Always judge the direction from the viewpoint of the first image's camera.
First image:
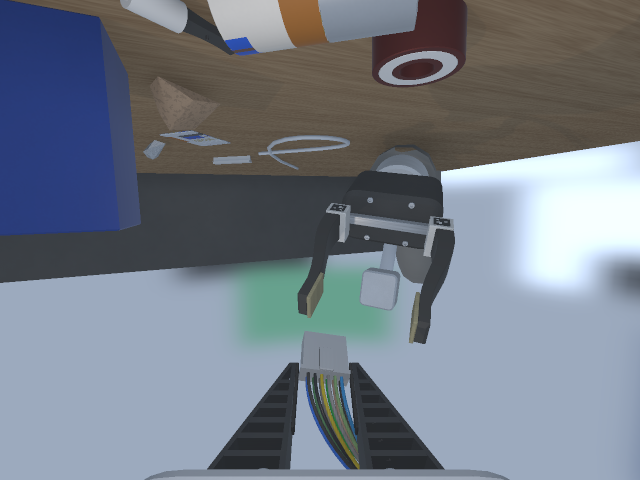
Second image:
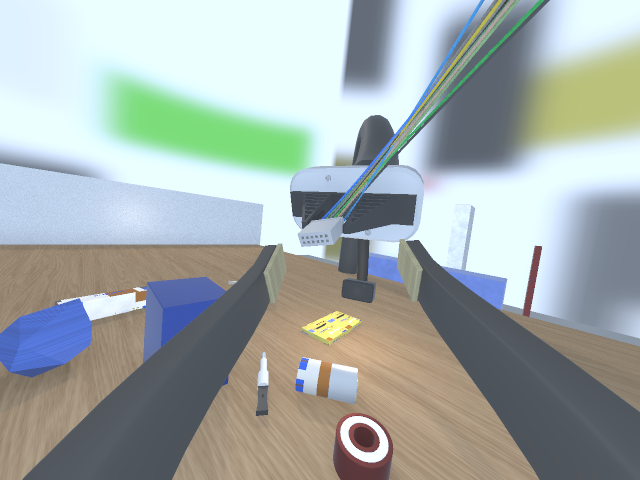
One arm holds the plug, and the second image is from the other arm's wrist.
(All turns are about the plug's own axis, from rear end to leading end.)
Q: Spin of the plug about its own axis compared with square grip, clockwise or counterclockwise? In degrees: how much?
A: 11 deg clockwise
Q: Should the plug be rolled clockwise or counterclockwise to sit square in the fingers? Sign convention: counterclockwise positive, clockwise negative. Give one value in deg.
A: +11
